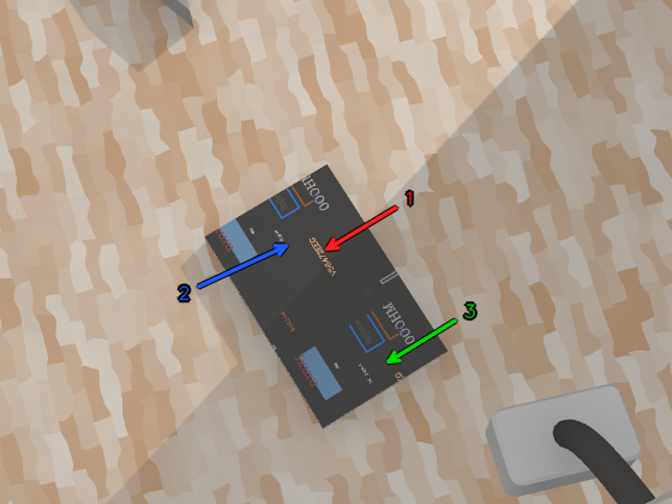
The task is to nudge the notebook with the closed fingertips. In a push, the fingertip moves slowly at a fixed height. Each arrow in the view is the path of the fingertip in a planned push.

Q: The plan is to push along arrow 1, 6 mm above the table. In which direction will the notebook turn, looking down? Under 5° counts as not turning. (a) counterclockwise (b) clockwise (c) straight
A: a

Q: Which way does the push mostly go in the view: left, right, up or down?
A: left

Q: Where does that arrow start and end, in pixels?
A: From [395, 207] to [327, 248]
